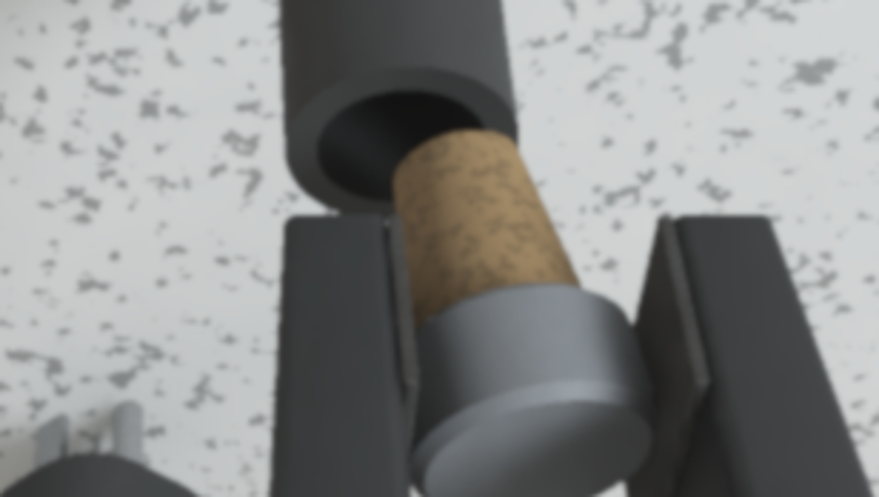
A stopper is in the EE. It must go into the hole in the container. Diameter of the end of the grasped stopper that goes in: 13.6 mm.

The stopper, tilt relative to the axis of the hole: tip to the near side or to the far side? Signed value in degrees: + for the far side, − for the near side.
-3
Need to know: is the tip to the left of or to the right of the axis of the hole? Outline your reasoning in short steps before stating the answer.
Tip at (457,172), hole at (401,147)
Gap along the axis ≈ 4.7 mm
Pushed straight in, it lands at (452,128)
Its miss has a component of 53.0 px right
Scale that way ≈ 12.2 px/mm
Offset = 53.0 / 12.2 = 4.3 mm
=> Right
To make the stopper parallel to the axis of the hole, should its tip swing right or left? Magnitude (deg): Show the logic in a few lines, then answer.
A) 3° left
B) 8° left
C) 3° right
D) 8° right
Tip at (457,172)
20 mm back along its center line: (514,378)
If it were straight, that would be at (478,375)
The difference has a component of 35.6 px right
At about 13.4 px/mm, that's 35.6 / 13.4 = 2.7 mm
Its tail end leans asin(2.7 / 20) = 8° that way, so its tip points left
=> D
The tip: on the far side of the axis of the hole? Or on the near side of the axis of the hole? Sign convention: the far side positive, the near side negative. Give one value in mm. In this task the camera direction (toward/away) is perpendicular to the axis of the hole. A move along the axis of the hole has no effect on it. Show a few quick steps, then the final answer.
Tip at (457,172), hole at (401,147)
Gap along the axis ≈ 4.7 mm
Pushed straight in, it lands at (452,128)
Its miss has a component of 13.6 px to the near side
Scale that way ≈ 7.97 px/mm
Offset = 13.6 / 7.97 = 1.7 mm
=> -1.7
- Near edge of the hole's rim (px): (395,90)
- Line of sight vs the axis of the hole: 49°
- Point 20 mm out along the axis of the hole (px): (418,342)
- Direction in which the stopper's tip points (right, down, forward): [-0.14, -0.82, 0.56]
